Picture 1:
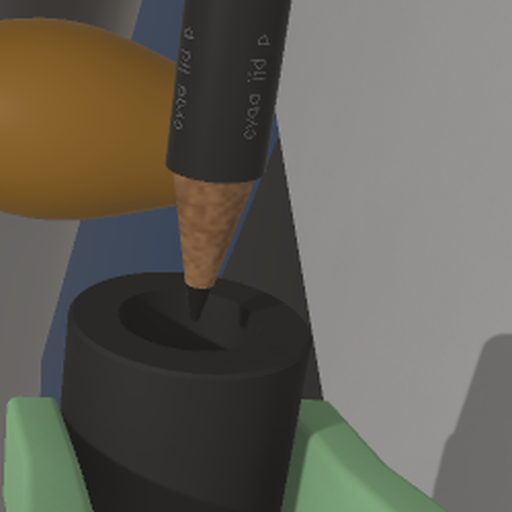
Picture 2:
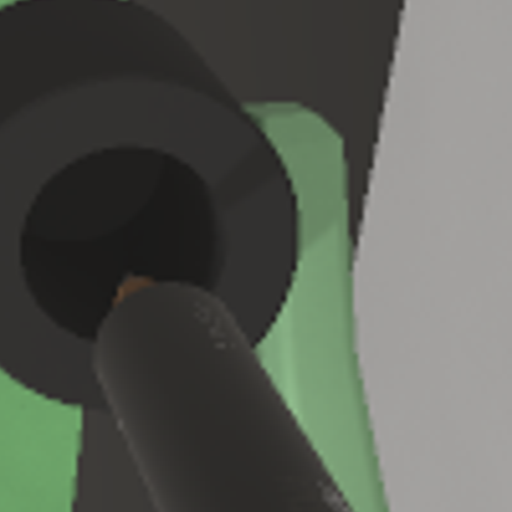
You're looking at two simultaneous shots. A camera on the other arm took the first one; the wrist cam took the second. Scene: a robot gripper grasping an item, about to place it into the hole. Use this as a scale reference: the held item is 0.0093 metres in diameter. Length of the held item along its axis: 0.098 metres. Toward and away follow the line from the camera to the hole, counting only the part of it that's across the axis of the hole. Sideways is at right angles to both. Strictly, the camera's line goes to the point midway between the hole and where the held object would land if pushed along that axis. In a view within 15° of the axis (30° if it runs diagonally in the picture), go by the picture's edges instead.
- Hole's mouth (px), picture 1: (187, 318)
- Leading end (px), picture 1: (194, 319)
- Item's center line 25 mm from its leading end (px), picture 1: (226, 77)
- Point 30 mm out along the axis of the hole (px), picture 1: (225, 29)
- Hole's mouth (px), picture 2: (123, 246)
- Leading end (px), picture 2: (129, 280)
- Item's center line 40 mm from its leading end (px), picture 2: (234, 477)
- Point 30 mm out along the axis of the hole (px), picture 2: (197, 381)
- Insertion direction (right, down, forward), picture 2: [0.03, -0.30, 0.95]
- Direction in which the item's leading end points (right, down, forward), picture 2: [0.04, -0.30, 0.95]
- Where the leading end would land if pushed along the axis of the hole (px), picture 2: (126, 276)
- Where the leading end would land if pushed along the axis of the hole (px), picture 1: (193, 328)
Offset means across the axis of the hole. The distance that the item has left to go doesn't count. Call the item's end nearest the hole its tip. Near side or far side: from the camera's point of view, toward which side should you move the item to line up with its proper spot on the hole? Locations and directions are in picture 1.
Far side
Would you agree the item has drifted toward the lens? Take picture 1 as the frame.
Yes
